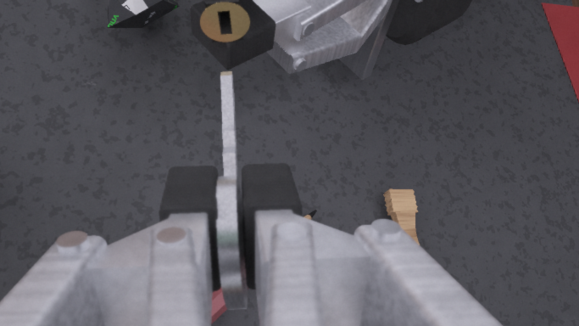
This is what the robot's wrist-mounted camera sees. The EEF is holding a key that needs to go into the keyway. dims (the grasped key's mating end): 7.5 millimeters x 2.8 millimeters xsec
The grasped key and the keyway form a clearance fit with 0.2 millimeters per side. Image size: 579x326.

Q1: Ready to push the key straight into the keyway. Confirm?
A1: Yes. It's lined up and straight, so push it straight in.
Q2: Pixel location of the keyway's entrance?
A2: (225,22)
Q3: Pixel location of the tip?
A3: (227,74)
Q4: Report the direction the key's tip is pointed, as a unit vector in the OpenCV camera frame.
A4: [-0.06, -0.91, 0.41]
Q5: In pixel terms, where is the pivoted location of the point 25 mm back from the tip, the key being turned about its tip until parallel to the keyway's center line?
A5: (230,159)
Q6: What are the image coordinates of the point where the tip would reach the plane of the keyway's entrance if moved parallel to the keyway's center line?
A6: (225,23)
